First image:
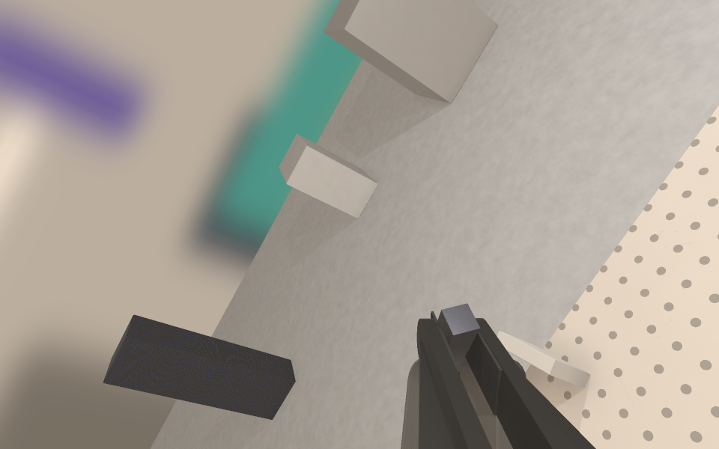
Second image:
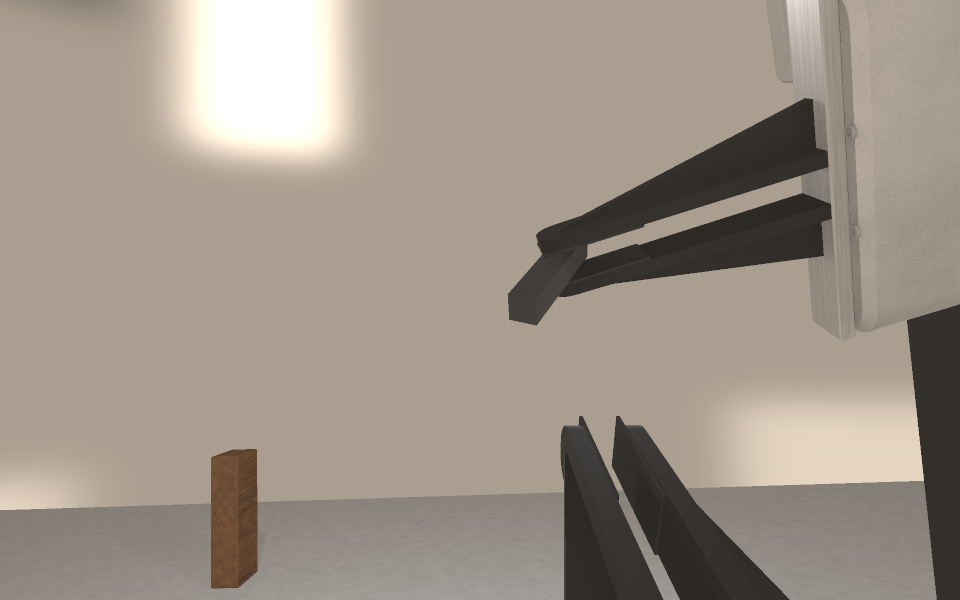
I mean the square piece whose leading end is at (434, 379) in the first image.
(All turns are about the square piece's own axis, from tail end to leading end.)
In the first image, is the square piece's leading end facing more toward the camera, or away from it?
away
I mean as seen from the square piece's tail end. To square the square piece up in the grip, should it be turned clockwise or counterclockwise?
clockwise
